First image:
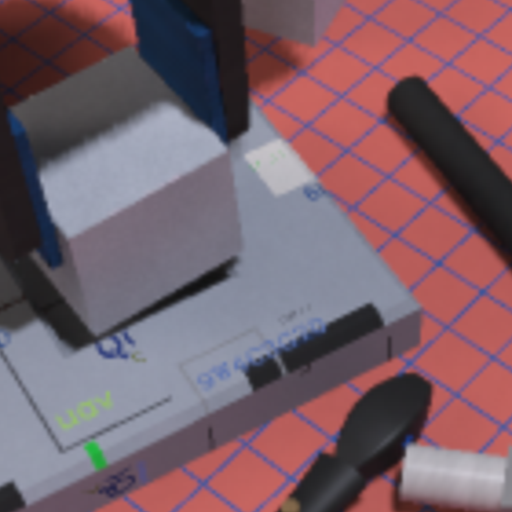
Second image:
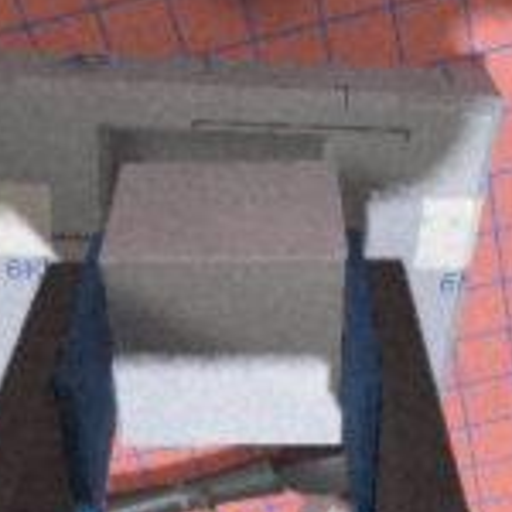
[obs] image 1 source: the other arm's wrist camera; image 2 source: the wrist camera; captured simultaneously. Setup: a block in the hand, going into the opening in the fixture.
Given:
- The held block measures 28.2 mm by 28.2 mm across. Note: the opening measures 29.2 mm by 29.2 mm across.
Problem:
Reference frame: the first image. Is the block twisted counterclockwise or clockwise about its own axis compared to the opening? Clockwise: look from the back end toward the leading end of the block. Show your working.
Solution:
Across its leading end, its midline runs from (50, 281) to (197, 198)
Matched to the opening, that would run from (47, 277) to (200, 202)
So it's rolled about 4° counterclockwise
Answer: counterclockwise

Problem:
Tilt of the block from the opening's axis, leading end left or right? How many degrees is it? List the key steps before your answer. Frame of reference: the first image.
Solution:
Leading end at (125, 239)
20 mm back along its center line: (105, 157)
If it were straight, that would be at (110, 155)
The difference has a component of 4.7 px left
At about 6.55 px/mm, that's 4.7 / 6.55 = 0.7 mm
Its back end leans asin(0.7 / 20) = 2° that way, so its leading end points right
Answer: right, 2°

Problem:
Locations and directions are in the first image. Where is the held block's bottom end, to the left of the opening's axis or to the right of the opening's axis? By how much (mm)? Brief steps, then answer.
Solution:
Leading end at (125, 239), opening at (108, 251)
Gap along the axis ≈ 2.6 mm
Pushed straight in, it lands at (127, 249)
Its miss has a component of 18.4 px right
Scale that way ≈ 6.13 px/mm
Offset = 18.4 / 6.13 = 3.0 mm
Answer: right, 3.0 mm
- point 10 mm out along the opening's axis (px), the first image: (100, 211)
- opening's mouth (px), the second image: (213, 233)
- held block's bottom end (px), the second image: (232, 252)
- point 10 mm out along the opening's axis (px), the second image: (213, 271)
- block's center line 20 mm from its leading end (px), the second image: (228, 335)
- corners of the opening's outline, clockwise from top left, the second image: (106, 133), (326, 142), (307, 321), (111, 315)
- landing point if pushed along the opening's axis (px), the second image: (232, 242)
